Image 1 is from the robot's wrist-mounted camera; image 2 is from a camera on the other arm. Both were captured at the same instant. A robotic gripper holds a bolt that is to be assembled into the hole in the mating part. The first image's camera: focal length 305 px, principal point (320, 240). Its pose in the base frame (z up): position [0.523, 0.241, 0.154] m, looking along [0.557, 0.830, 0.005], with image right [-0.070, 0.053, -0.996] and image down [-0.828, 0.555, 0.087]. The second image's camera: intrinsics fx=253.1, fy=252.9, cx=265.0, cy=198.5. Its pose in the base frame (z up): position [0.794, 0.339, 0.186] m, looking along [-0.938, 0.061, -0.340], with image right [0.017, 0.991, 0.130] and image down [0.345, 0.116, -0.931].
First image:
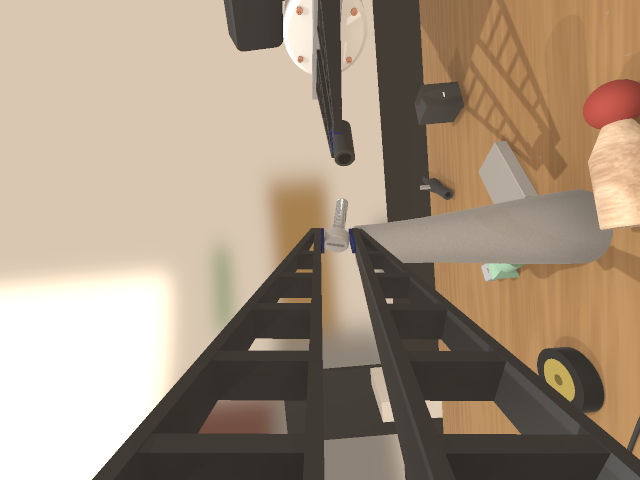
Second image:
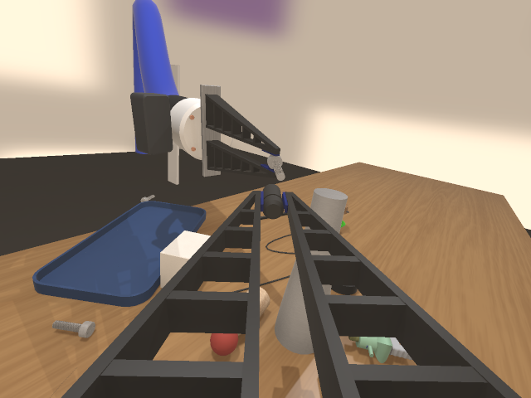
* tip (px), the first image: (342, 202)
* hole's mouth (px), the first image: (344, 158)
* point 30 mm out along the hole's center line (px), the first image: (350, 202)
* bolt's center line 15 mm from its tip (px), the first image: (339, 223)
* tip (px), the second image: (281, 177)
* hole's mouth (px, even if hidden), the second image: (271, 192)
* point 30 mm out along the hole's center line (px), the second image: (270, 177)
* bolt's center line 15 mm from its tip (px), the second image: (277, 167)
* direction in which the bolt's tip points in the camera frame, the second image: [0.14, 0.55, -0.83]
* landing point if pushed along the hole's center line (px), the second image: (283, 188)
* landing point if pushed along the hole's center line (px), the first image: (338, 169)

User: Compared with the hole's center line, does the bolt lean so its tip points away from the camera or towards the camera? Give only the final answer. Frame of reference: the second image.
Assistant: away

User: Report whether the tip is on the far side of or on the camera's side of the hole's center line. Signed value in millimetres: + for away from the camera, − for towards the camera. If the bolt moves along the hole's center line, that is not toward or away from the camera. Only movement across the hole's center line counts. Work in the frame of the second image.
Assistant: -0.8

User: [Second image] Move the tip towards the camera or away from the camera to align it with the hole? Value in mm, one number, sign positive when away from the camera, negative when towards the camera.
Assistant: 0.8

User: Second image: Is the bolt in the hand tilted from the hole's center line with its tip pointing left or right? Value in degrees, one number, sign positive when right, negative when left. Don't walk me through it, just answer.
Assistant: 5

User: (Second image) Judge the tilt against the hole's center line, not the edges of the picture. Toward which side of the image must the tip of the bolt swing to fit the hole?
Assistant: Left
